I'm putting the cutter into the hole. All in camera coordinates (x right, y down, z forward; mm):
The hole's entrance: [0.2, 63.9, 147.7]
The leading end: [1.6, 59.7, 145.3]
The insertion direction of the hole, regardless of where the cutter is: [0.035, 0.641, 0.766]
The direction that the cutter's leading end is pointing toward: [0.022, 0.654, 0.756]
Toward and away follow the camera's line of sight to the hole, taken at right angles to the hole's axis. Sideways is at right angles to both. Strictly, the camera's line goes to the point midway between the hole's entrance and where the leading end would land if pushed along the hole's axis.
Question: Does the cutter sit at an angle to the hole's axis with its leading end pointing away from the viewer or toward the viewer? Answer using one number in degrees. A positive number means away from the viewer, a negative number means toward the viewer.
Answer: -1
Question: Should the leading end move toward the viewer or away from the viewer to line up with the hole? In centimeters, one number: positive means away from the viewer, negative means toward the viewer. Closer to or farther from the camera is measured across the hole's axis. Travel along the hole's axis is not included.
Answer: -0.2
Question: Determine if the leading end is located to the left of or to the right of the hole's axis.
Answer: right
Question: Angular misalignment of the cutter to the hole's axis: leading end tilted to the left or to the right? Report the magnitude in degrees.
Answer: left, 1°
